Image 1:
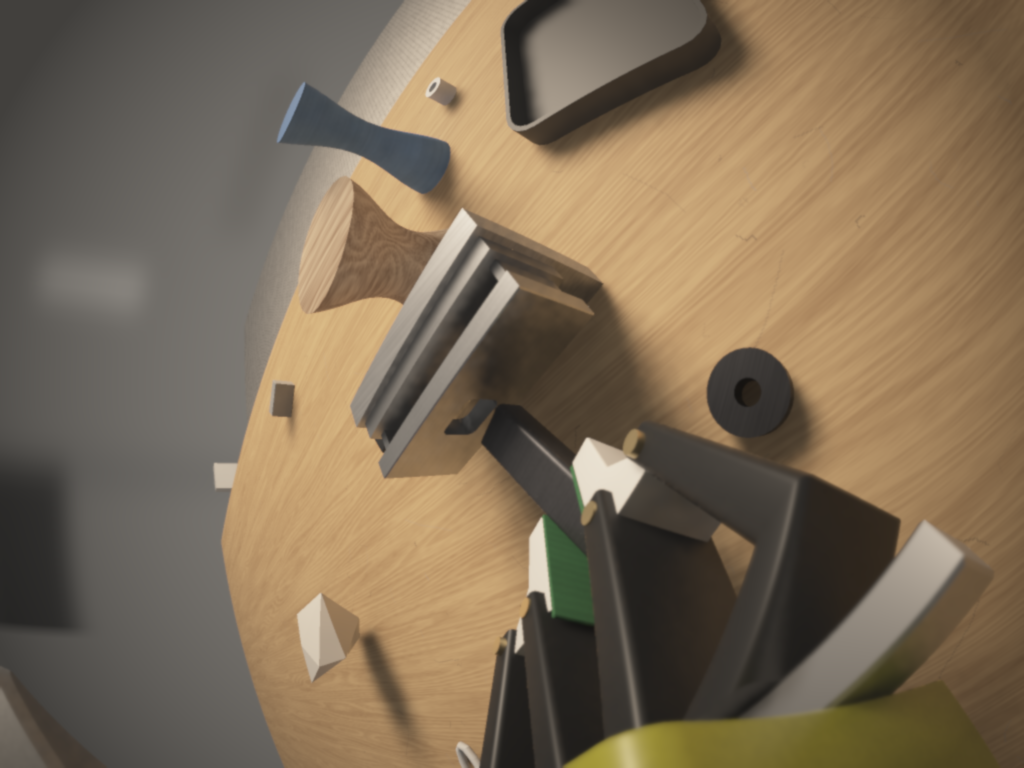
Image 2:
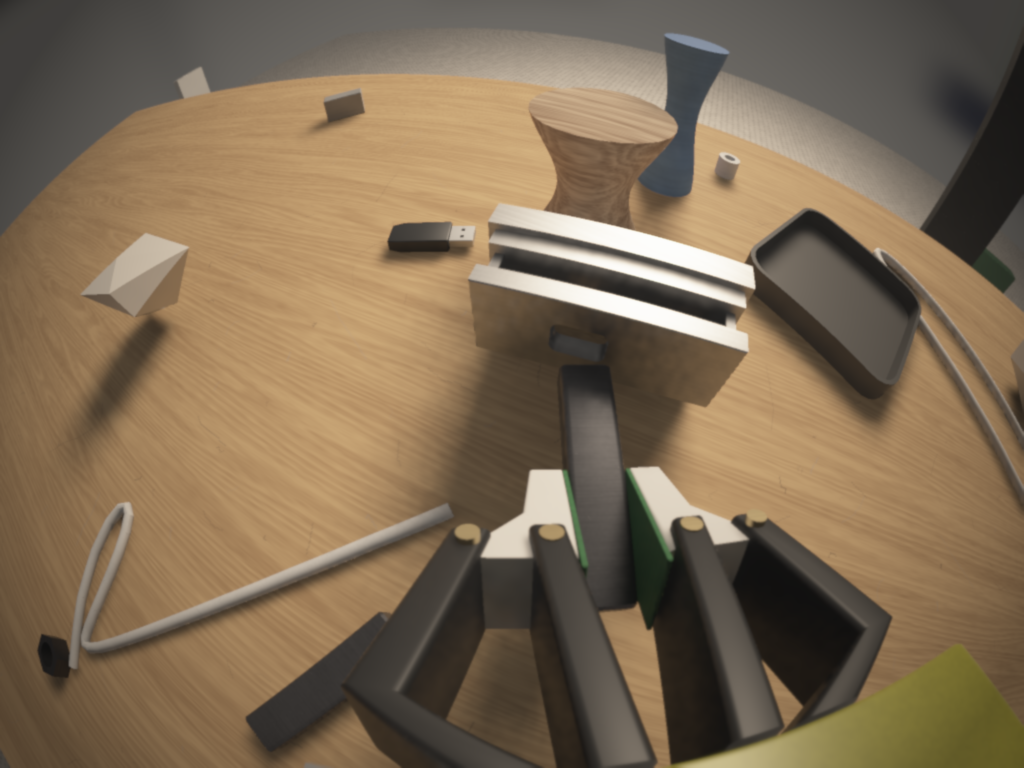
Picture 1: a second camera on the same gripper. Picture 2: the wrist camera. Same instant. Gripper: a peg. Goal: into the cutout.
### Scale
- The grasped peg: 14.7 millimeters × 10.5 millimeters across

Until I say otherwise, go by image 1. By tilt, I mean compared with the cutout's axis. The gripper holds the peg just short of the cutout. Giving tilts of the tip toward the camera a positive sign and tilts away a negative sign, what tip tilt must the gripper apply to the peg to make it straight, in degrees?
+13.6°
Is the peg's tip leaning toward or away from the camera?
It's leaning away from the camera.
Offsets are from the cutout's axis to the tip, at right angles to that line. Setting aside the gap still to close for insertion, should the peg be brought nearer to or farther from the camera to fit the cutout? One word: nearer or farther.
nearer
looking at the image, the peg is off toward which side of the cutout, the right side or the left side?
the right side
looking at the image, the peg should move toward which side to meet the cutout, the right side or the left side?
the left side
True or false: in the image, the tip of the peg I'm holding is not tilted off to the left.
False
